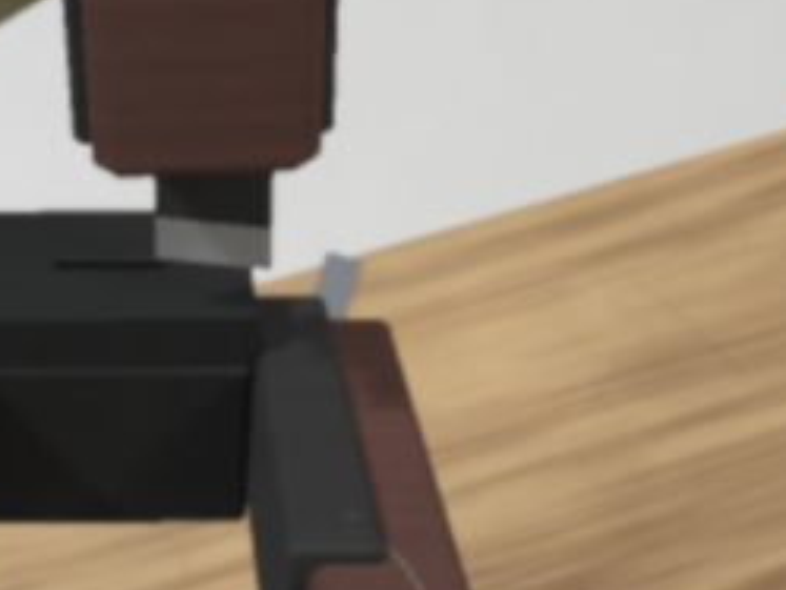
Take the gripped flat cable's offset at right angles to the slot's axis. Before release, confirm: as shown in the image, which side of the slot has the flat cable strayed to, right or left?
Right
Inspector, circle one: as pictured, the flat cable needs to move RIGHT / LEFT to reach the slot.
Left
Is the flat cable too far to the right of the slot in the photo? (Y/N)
Y
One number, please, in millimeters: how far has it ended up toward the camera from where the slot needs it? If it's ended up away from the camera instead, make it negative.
+8.2 mm
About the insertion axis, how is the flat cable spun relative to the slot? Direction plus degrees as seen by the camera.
CW 14°
